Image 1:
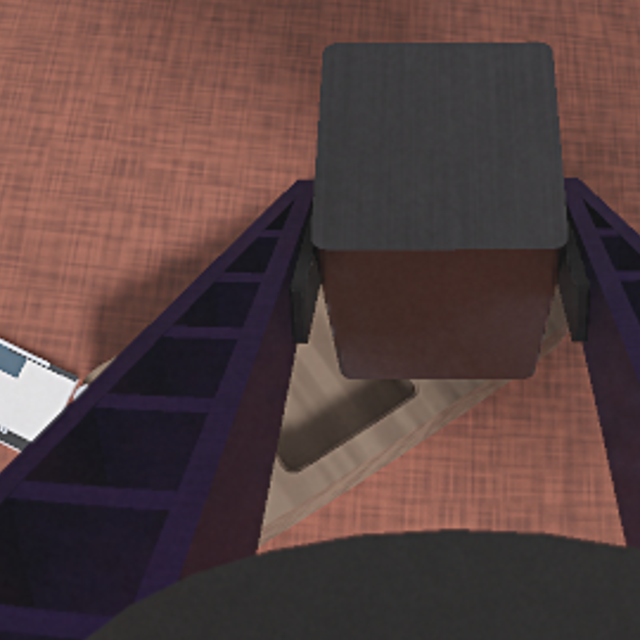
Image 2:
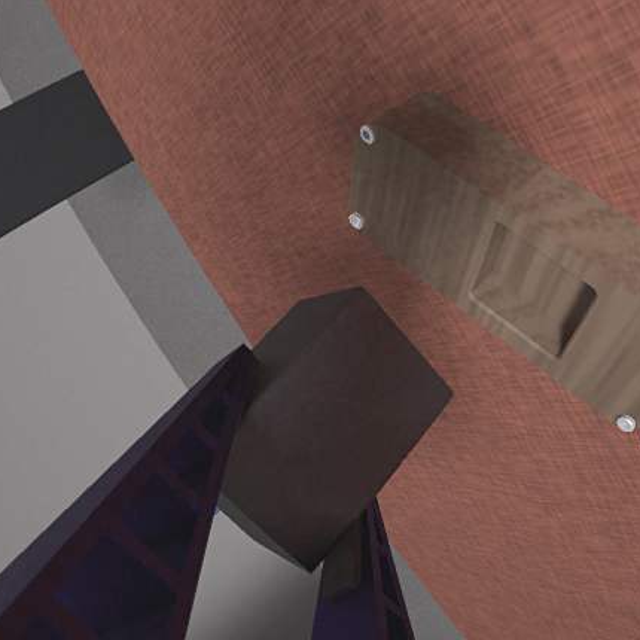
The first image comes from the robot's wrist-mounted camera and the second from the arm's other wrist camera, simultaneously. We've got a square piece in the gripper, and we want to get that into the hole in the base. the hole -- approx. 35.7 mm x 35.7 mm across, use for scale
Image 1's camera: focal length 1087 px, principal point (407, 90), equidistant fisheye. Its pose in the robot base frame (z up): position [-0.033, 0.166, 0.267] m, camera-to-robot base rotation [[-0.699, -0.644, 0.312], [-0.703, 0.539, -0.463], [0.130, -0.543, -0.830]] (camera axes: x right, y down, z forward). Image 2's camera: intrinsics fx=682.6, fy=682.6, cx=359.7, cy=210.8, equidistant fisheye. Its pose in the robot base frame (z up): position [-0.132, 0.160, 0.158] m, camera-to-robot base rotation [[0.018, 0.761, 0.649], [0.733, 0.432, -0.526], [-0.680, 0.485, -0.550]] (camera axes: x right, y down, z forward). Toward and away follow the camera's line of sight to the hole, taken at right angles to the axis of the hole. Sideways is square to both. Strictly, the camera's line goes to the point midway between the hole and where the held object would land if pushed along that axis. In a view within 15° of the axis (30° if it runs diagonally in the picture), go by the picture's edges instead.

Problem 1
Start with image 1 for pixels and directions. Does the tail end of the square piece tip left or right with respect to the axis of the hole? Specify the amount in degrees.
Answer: 9 deg left

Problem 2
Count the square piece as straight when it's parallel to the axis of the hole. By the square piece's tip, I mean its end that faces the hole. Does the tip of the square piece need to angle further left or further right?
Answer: Further left

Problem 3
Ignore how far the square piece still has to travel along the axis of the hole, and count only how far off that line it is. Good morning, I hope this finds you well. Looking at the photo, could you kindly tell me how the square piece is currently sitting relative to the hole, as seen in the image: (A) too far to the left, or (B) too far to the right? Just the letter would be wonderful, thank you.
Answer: B

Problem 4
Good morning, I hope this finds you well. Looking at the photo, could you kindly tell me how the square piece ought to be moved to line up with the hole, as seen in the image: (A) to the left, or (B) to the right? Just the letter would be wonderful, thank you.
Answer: A
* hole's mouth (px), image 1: (311, 368)
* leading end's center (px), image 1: (437, 290)
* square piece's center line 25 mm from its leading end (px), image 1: (438, 229)
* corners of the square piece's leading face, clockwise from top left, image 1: (346, 208), (527, 207), (536, 378), (339, 379)
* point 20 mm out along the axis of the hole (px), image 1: (316, 339)
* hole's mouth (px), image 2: (527, 294)
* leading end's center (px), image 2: (372, 346)
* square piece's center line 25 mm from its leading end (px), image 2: (307, 420)
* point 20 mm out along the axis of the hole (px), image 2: (489, 334)
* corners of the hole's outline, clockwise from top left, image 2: (495, 221), (596, 293), (556, 361), (468, 295)
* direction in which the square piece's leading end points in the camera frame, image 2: [0.61, -0.61, 0.51]
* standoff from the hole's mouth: 54.1 mm
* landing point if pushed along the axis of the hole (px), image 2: (496, 235)
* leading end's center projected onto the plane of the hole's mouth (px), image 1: (401, 379)

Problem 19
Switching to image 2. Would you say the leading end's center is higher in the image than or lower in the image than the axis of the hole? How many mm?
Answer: 19.0 mm higher

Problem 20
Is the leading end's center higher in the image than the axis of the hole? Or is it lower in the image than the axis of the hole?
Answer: higher
